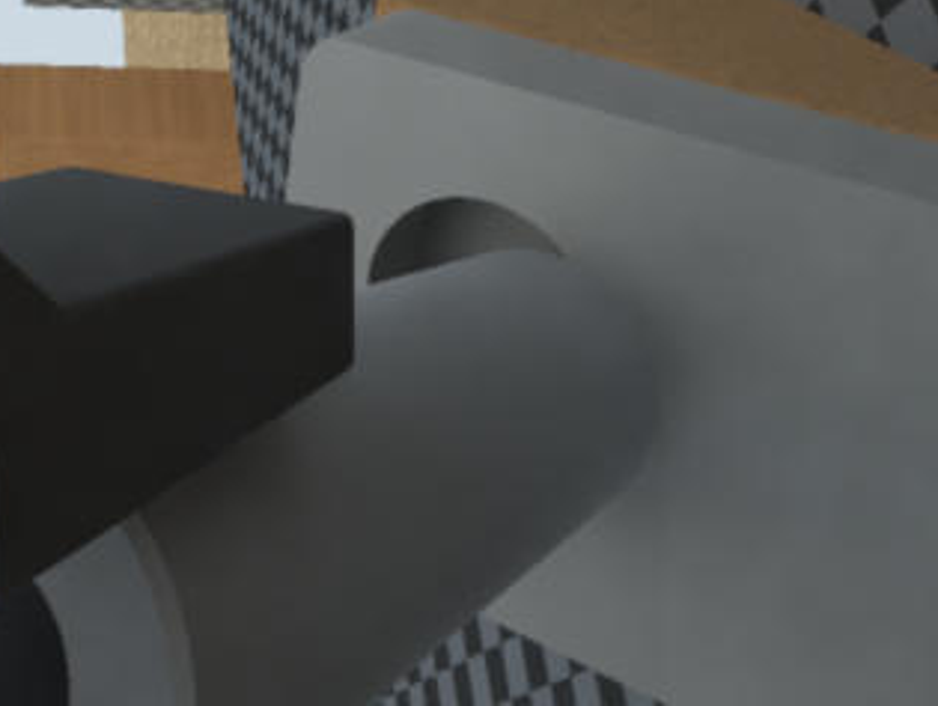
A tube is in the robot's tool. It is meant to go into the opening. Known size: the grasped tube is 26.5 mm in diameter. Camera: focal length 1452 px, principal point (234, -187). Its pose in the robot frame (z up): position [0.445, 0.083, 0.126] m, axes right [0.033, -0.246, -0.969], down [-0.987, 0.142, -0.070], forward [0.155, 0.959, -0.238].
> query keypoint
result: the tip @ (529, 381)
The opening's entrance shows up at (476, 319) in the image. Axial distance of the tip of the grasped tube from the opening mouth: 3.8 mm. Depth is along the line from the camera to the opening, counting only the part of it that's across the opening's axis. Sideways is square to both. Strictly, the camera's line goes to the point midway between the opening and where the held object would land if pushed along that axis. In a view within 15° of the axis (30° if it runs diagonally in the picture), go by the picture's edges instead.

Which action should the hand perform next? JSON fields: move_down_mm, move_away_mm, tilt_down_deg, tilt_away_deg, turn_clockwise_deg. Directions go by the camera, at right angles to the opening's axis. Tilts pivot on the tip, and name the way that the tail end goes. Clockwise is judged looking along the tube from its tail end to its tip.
{"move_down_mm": -8.0, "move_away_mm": 2.0, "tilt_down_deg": 7, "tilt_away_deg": 10, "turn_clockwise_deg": 0}
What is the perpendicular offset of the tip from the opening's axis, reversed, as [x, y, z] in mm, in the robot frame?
[4.1, 4.6, 5.5]
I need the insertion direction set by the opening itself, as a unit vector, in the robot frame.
[0.21, 0.67, -0.71]
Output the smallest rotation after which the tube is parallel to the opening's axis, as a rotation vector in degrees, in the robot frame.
[-2, -9, -9]
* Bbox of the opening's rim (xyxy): [366, 197, 597, 442]
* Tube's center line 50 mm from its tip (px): (303, 498)
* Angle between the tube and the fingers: 9.2°
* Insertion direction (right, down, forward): [0.53, -0.06, 0.84]
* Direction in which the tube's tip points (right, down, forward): [0.51, 0.16, 0.85]
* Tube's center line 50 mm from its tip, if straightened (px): (287, 644)
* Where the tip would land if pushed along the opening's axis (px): (542, 367)
